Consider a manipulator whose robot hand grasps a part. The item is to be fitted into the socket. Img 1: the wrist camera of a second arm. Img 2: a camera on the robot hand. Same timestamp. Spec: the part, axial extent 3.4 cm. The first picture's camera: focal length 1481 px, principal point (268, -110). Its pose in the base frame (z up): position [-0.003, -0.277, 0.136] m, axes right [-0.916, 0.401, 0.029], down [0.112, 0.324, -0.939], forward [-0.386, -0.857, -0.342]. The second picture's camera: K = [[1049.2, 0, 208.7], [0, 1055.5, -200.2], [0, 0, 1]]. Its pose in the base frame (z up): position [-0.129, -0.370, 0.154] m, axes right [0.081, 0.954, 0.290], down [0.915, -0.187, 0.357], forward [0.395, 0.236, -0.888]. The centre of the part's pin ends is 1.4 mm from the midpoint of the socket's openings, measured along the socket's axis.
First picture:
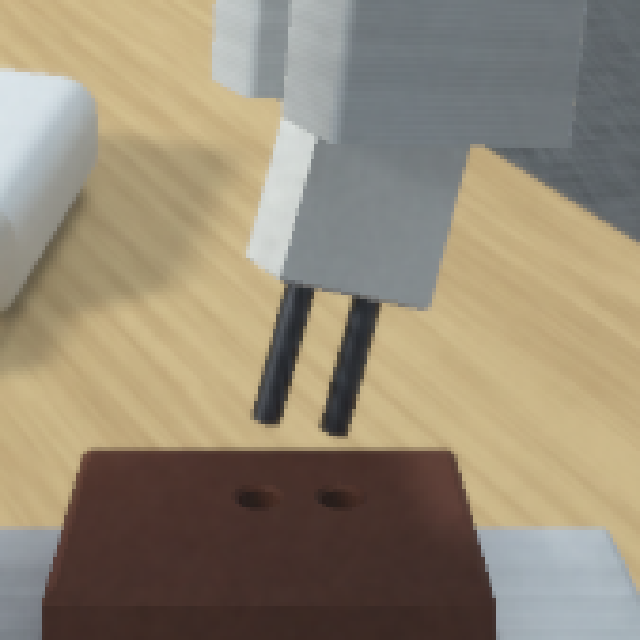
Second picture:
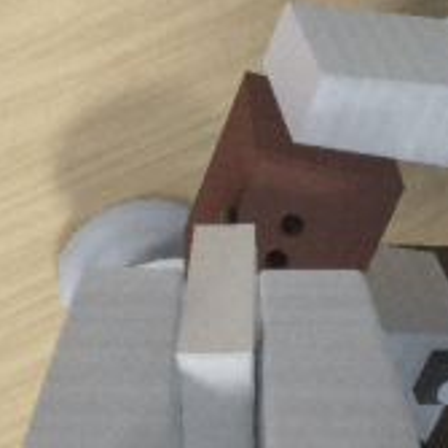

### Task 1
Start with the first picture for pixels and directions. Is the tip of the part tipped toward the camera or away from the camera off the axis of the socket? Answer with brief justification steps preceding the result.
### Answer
If it were straight, the part would be seen about 65° from end-on
It's seen about 76° from end-on
Its rear end leans 76 - 65 = 11° away from the camera, so its tip points toward the camera
So: toward
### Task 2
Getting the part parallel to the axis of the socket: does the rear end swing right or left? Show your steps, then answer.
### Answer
Tip at (299, 426)
10 mm back along its center line: (338, 277)
If it were straight, that would be at (300, 279)
The difference has a component of 38.4 px right
At about 15.1 px/mm, that's 38.4 / 15.1 = 2.5 mm
Its rear end leans asin(2.5 / 10) = 14° that way, so its tip points left
So: left
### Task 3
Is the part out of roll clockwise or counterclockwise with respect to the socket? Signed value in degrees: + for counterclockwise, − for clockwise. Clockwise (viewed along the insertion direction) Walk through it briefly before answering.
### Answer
Across its tip, its midline runs from (252, 418) to (345, 433)
Matched to the socket, that would run from (249, 412) to (350, 440)
So it's rolled about 21° counterclockwise
So: +21
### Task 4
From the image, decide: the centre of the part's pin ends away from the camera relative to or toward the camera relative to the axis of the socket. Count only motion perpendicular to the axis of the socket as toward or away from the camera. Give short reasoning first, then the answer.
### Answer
The first picture: tip at (299, 426), socket at (299, 496)
The second picture: tip at (230, 237), socket at (284, 243)
Let g be the gap along the axis, d the offset away from the first picture's camera, and s the offset to the right in the first picture
s ≈ 0.0 mm
In the first picture it looks 4.3 mm out along the axis: 0.89 g + 0.45 d = 4.3
In the second picture it looks -5.9 mm across the axis (right is positive): -0.89 d + 0.46 s = -5.9
Solving: g = 1.5 mm, d = 6.6 mm
So: away
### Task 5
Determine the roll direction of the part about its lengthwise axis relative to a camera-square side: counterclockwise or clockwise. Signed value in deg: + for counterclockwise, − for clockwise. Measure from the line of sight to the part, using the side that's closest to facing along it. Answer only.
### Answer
+28
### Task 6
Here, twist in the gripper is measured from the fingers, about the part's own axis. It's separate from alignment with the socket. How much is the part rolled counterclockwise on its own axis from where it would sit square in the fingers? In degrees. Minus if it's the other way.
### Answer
+3
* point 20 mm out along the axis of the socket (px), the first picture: (300, 179)
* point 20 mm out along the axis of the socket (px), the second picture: (304, 394)
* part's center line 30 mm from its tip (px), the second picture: (219, 396)
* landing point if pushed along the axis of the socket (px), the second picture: (229, 228)
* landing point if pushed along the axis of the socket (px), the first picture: (299, 447)
